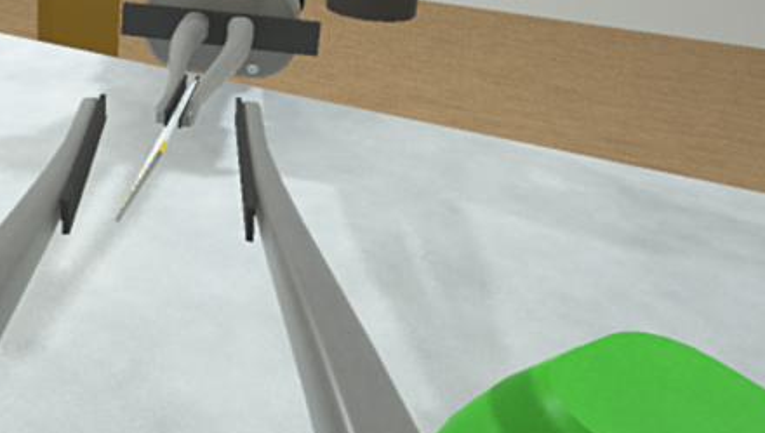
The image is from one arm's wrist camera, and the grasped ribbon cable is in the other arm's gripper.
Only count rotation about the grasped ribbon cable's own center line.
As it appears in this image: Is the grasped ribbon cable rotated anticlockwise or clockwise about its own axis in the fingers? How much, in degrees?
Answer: 27° clockwise

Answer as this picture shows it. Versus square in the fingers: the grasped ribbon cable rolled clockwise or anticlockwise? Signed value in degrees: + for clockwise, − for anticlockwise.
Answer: 27
